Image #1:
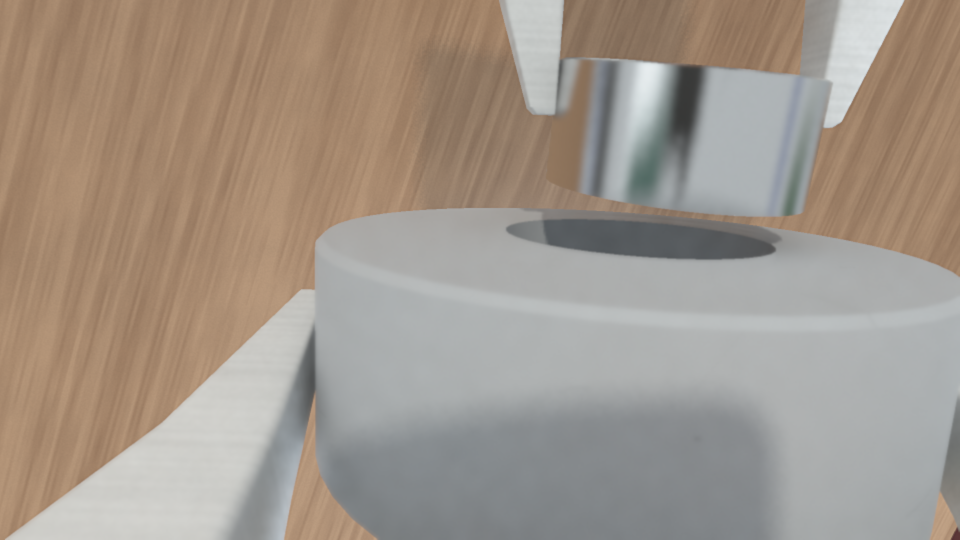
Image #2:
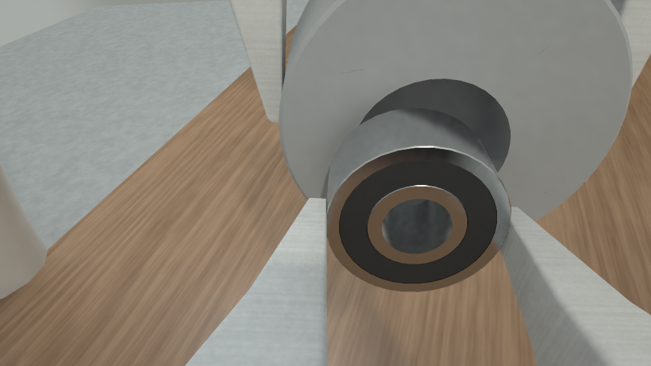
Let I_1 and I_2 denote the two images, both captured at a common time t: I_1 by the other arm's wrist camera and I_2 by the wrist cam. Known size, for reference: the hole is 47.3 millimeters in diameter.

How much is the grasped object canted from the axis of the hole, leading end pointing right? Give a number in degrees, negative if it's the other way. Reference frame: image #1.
-4

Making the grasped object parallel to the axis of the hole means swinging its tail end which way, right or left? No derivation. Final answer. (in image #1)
left

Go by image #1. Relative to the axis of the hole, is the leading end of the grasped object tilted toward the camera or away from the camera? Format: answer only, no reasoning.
away

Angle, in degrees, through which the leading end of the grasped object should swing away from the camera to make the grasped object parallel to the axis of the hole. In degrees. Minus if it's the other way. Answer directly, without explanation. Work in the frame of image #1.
-4

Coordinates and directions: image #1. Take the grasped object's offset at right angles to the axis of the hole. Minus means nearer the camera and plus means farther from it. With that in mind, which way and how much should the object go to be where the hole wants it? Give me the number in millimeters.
-7.2 mm

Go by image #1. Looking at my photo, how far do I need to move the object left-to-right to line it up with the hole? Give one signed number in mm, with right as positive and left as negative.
-5.4 mm
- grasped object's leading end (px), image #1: (669, 189)
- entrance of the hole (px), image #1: (635, 235)
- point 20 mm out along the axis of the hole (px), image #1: (645, 123)
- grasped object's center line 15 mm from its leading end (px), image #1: (683, 108)
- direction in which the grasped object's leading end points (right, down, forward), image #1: [-0.09, 0.96, 0.27]
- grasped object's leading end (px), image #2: (407, 181)
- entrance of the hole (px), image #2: (430, 151)
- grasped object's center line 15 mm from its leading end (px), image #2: (413, 212)
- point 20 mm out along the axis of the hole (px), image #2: (443, 193)
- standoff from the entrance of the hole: 0.0082 m
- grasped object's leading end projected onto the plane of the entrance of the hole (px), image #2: (404, 165)
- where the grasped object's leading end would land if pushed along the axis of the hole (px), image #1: (665, 233)

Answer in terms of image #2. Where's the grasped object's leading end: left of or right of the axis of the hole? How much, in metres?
0.0086 m left

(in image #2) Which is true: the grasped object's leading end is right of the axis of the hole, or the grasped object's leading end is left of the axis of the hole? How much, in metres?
0.0086 m left
